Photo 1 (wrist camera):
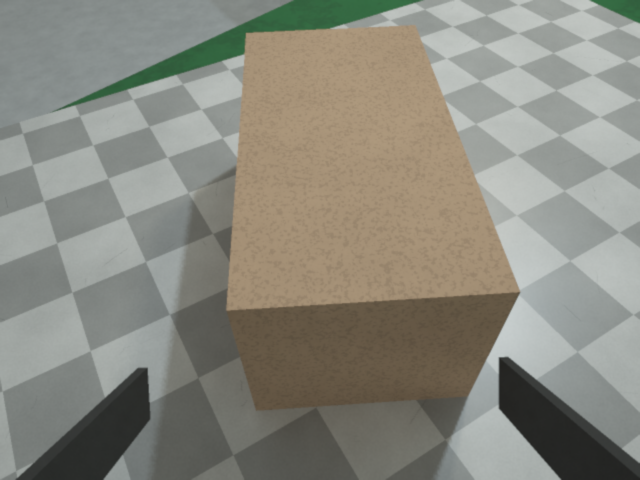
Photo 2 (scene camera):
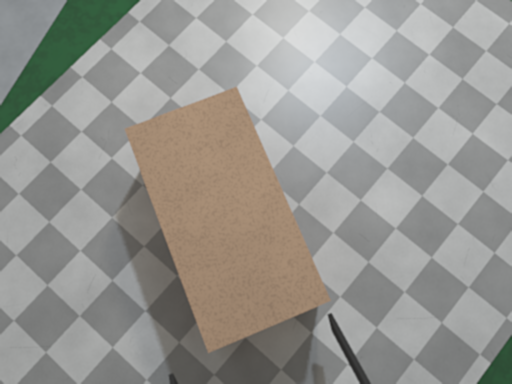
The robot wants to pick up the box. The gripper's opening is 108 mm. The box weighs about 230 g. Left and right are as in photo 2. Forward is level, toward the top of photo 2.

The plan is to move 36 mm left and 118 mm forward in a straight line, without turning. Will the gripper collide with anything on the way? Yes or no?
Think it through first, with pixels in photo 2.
Path of the gripper's tip: (254, 351) to (204, 181)
Height above the table: 40 mm to 40 mm
After 7 mm, a finger hits the box at (323, 303).
Answer: Yes
